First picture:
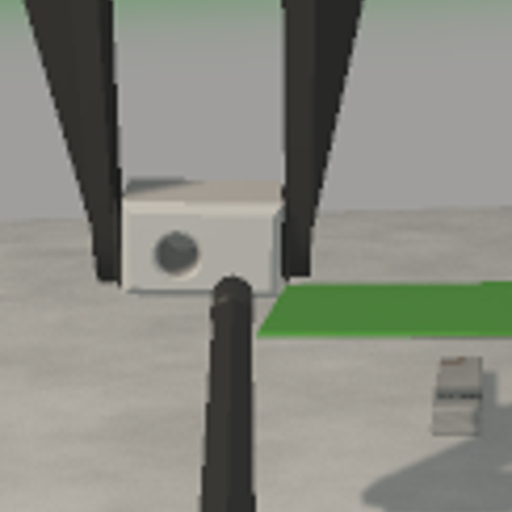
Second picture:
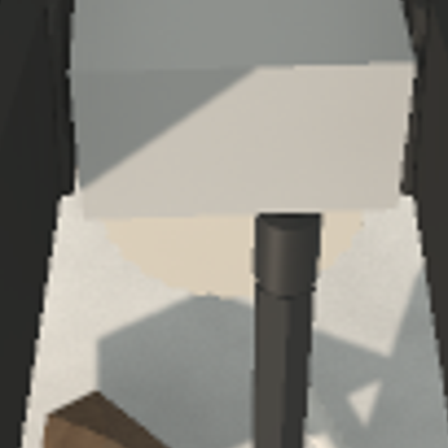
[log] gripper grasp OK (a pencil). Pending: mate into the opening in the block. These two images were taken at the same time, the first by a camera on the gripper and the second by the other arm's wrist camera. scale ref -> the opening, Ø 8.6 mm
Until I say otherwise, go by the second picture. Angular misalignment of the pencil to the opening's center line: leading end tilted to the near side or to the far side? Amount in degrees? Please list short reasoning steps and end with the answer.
Leading end at (289, 198)
50 mm back along its center line: (278, 436)
If it were straight, that would be at (278, 436)
The difference has a component of 0.0 px to the near side
At about 6.33 px/mm, that's 0.0 / 6.33 = 0.0 mm
Its back end leans asin(0.0 / 50) = 0° that way
Final answer: 0 degrees

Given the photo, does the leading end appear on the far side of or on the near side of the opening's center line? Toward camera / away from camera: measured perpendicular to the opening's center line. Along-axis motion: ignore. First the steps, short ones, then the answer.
The second picture: leading end at (289, 198), opening at (193, 155)
The first picture: leading end at (232, 294), opening at (177, 256)
Let g be the gap along the axis, d the offset away from the second picture's camera, and s the offset to the right in the second picture
s ≈ 11.0 mm
In the second picture it looks 5.4 mm out along the axis: 0.69 g - 0.72 d + 0.04 s = 5.4
In the first picture it looks 5.2 mm out along the axis: 0.28 g + 0.94 d - 0.22 s = 5.2
Solving: g = 11.9 mm, d = 4.6 mm
Final answer: far side
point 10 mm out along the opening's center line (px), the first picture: (175, 271)
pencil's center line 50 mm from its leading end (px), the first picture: (230, 390)
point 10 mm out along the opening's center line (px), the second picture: (194, 216)
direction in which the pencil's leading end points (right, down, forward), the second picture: [0.01, -0.80, -0.60]
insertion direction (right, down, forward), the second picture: [0.01, -0.80, -0.60]
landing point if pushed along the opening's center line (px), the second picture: (292, 127)
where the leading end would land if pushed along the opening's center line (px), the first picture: (233, 276)
